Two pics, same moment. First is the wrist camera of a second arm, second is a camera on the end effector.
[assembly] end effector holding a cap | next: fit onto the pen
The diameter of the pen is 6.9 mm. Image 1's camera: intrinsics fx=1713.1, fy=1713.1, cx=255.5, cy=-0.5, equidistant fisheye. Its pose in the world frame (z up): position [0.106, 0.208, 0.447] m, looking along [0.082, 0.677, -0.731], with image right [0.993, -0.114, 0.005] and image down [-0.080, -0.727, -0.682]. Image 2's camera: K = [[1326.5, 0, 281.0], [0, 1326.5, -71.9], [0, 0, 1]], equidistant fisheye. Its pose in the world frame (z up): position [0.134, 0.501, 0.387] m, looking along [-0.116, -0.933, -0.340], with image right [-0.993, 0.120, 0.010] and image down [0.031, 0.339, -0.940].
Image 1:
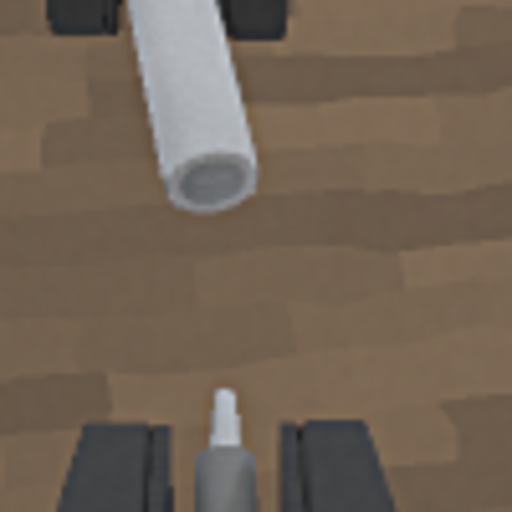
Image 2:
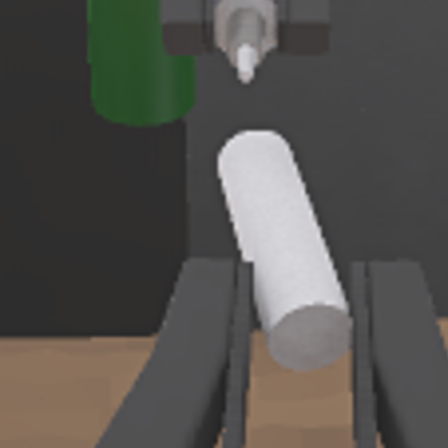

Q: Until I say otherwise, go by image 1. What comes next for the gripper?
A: Tilt the cap's back end 10 deg to the right, pivoting on its leading end. Shift the cap 1.3 mm to the right and 1.2 mm away from the viewer. Then slide it straight on.
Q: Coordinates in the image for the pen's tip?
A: (224, 395)
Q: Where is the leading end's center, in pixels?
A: (212, 182)
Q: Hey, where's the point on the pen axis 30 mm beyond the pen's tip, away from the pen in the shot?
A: (223, 179)
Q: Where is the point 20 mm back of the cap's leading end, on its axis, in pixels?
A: (185, 63)
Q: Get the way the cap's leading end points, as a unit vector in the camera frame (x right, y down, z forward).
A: [0.19, 0.67, -0.72]
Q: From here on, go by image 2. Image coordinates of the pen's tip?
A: (246, 76)
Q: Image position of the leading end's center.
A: (254, 160)
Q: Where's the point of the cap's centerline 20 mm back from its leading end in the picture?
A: (279, 238)
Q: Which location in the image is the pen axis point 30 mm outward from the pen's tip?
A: (246, 172)
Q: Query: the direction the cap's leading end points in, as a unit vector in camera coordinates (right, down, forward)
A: [-0.19, -0.40, 0.90]
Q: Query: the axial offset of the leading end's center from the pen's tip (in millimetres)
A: 28.5
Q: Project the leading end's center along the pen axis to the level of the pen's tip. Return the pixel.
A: (253, 70)
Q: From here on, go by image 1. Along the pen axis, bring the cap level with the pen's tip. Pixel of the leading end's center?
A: (212, 389)
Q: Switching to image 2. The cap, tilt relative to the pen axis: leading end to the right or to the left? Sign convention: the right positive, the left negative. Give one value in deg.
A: -10
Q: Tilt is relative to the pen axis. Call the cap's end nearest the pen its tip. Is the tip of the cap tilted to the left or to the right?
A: The tip is tilted to the left.
